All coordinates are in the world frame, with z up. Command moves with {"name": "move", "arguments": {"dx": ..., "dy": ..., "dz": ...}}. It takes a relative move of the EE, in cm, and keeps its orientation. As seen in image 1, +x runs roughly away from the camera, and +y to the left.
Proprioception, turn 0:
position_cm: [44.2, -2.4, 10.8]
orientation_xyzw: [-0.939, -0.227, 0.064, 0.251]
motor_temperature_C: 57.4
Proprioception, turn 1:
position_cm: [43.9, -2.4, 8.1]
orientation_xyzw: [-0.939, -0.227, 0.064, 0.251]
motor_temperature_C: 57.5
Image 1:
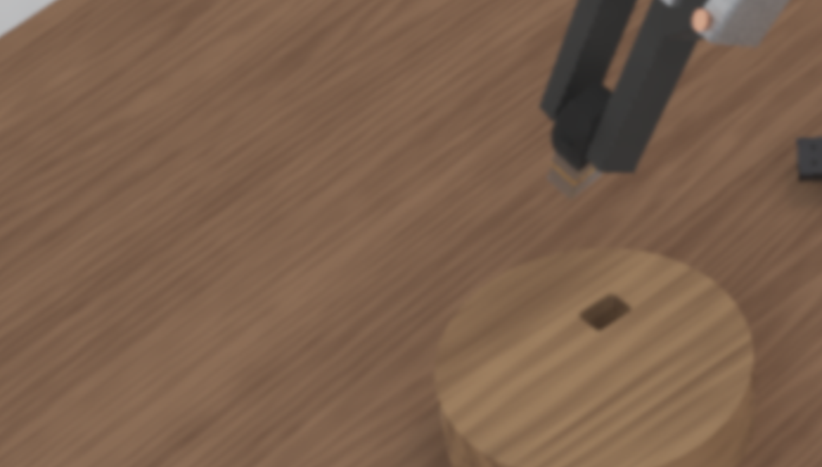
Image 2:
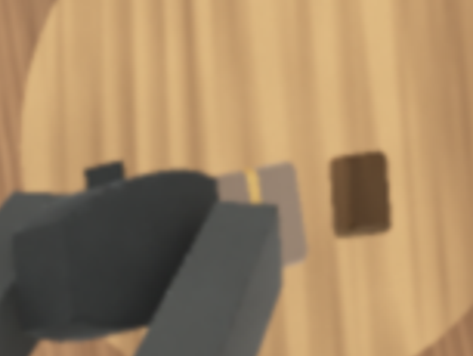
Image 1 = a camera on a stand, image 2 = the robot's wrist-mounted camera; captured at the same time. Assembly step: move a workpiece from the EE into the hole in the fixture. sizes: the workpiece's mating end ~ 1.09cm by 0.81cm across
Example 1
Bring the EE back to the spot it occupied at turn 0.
{"name": "move", "arguments": {"dx": 0.3, "dy": 0.0, "dz": 2.7}}

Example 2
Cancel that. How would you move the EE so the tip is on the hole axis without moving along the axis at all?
{"name": "move", "arguments": {"dx": 0.1, "dy": -0.4, "dz": 0.0}}

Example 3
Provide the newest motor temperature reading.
57.5 C
